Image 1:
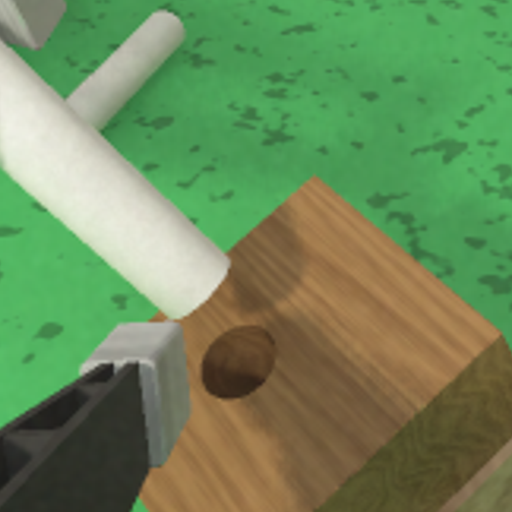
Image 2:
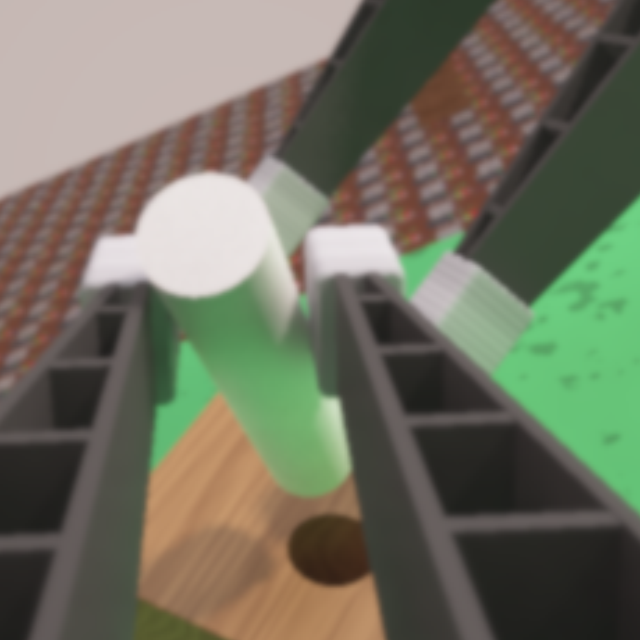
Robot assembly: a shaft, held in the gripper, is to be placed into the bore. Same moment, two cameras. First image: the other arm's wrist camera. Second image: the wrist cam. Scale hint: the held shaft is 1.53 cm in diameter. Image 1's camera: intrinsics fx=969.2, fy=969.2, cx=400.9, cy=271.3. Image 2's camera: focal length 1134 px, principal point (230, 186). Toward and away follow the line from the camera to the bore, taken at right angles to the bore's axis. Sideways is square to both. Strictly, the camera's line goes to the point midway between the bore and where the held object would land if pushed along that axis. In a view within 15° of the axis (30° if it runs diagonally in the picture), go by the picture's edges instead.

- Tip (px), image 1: (199, 287)
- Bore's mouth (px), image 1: (238, 361)
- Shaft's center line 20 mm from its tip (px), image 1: (117, 212)
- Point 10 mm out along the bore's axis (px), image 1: (215, 338)
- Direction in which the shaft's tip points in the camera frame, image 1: [0.62, 0.66, 0.43]
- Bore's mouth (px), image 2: (332, 549)
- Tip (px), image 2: (309, 452)
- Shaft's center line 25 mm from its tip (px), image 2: (285, 403)
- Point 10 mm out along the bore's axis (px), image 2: (333, 510)
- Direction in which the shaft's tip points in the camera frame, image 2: [0.21, 0.50, 0.84]
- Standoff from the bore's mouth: 22.7 mm
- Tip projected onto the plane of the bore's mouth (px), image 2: (310, 542)
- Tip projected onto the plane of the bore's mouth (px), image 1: (252, 345)
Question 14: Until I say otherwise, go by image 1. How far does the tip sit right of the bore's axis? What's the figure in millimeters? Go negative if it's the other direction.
4.3
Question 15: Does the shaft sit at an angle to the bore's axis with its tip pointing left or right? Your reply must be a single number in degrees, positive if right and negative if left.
4
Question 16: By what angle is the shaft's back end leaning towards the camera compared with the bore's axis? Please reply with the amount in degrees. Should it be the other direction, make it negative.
-28
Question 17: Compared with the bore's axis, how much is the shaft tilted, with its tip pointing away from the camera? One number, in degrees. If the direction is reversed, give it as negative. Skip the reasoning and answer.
-28
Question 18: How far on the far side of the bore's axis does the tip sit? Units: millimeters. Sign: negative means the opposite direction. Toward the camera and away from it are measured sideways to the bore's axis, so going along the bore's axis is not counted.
0.4
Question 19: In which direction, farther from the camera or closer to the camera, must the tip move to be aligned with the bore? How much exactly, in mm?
0.4 mm closer
